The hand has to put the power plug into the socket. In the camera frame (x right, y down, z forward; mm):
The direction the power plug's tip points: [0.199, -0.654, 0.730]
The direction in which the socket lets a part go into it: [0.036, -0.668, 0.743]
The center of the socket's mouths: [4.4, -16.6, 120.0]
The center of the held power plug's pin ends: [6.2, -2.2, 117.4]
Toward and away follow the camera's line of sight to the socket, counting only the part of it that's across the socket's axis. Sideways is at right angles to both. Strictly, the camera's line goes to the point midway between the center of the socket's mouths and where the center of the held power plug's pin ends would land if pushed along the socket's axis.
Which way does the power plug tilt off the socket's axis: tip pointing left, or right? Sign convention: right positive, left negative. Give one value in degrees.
9

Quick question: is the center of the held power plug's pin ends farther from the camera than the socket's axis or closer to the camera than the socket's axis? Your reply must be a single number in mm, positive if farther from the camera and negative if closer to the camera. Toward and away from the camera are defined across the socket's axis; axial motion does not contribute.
9.0

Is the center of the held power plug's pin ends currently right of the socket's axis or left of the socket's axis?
Right
